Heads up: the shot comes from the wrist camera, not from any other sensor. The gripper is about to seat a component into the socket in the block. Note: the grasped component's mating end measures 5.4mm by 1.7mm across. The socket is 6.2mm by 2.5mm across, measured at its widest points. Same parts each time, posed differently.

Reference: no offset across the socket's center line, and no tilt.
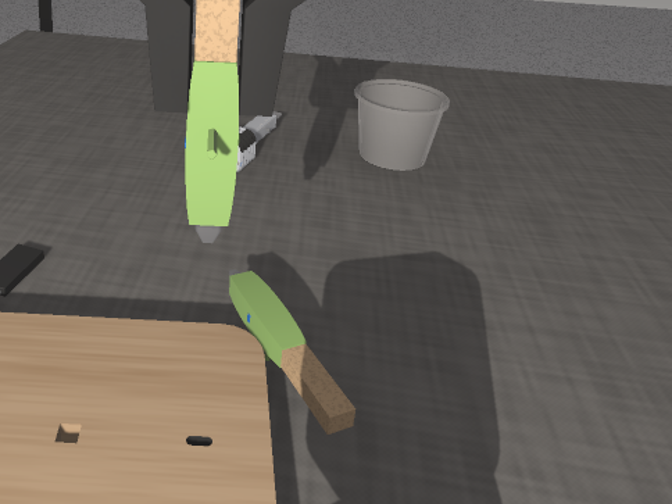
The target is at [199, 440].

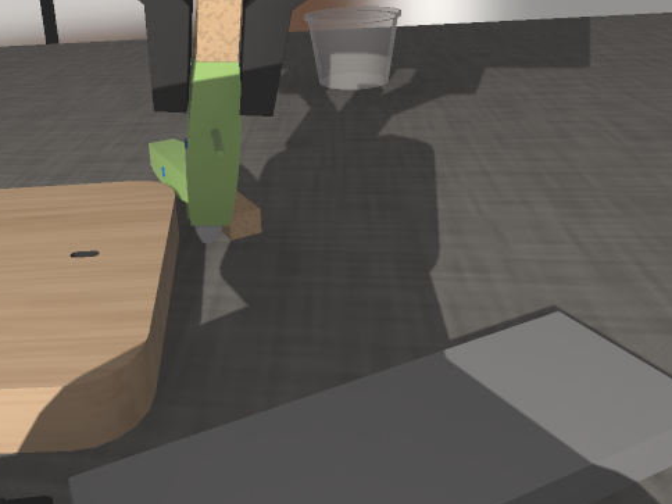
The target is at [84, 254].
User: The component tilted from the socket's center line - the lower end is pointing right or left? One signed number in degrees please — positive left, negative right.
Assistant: 5

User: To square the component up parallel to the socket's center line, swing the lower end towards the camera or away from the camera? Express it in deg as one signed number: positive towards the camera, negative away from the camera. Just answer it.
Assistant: 8

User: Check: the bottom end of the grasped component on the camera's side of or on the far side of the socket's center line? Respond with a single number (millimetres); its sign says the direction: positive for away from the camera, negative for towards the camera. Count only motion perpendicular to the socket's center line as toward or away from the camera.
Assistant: -7.0

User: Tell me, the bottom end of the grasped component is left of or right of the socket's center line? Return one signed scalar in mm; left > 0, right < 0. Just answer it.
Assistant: -25.8

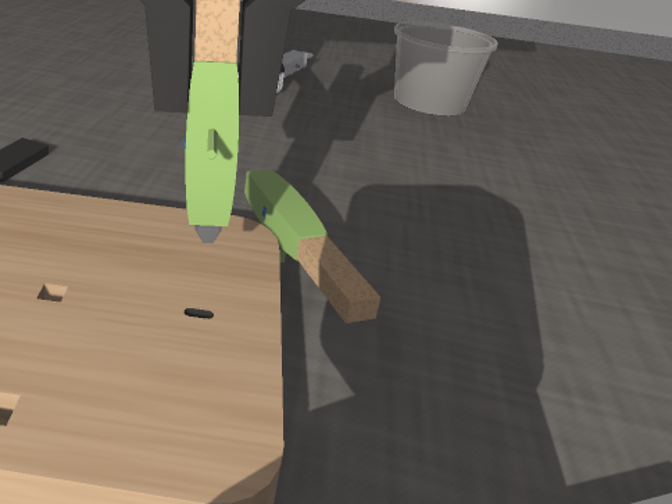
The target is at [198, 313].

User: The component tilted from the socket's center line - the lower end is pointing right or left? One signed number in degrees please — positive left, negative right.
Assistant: -3

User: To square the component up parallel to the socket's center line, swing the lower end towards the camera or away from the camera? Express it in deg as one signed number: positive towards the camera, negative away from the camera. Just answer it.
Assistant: 1

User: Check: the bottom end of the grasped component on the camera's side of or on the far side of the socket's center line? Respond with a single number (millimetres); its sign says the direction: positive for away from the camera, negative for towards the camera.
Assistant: 3.6

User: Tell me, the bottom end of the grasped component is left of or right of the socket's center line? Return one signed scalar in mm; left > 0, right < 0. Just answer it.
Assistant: -0.3

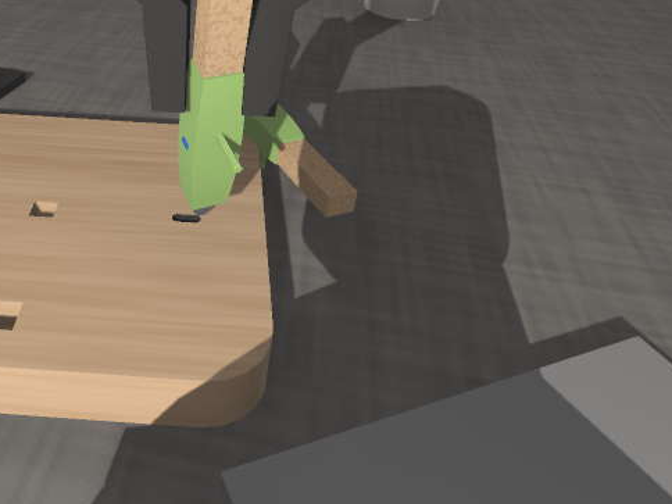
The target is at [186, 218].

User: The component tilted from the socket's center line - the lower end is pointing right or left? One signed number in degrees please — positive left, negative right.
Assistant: 2

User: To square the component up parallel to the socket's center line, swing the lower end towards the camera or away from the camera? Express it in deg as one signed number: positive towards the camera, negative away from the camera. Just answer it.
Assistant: 11

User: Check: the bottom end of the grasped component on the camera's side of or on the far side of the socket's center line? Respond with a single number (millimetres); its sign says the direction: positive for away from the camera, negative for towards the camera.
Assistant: 0.2

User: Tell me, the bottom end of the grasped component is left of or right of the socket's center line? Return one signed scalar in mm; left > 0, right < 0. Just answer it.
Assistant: -3.2
